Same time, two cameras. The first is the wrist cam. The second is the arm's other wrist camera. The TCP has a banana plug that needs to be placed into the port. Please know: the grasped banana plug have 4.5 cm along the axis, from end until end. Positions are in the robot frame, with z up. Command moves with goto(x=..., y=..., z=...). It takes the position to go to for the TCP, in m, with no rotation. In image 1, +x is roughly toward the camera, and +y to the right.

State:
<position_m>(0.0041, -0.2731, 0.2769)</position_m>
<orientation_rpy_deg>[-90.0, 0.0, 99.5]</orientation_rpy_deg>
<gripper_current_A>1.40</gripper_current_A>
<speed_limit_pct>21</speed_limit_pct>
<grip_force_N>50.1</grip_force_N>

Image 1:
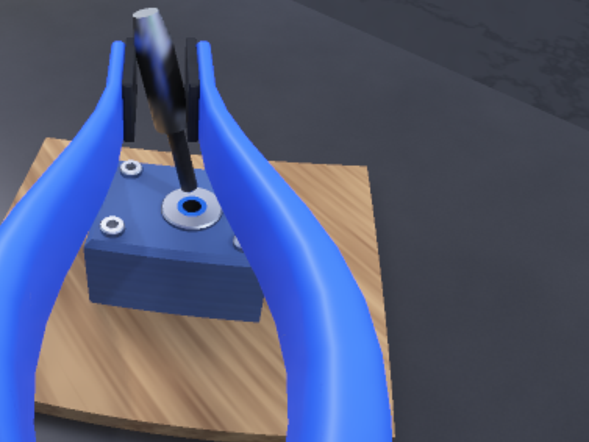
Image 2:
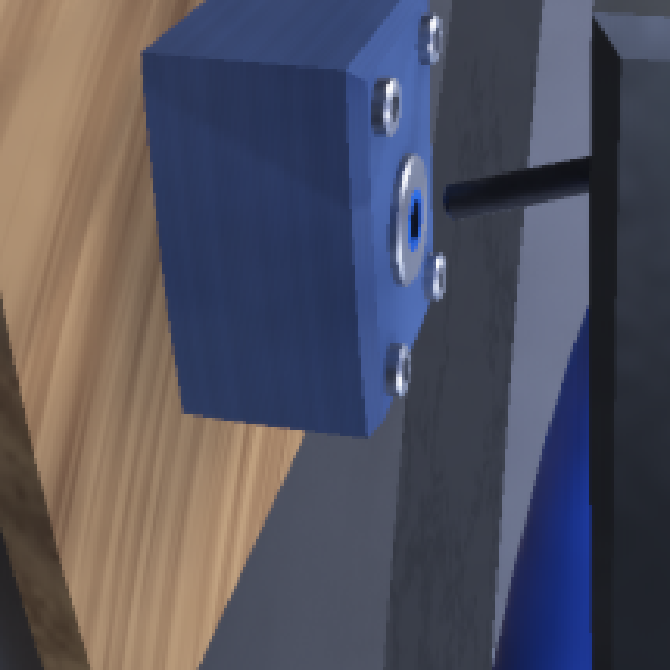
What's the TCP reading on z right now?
0.2769
